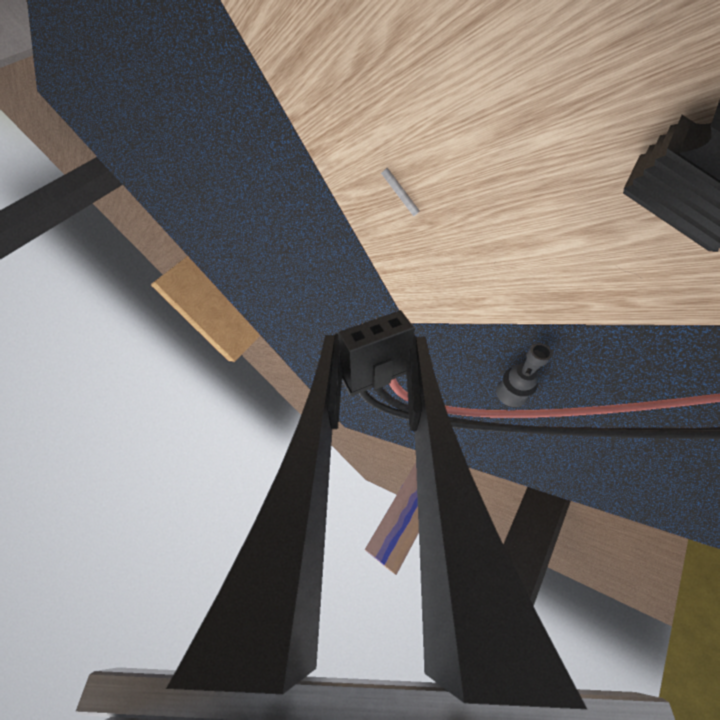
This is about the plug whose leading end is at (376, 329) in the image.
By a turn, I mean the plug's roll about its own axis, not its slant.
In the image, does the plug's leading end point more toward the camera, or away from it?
Toward
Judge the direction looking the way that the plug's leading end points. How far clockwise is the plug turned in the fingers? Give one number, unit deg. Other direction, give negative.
27
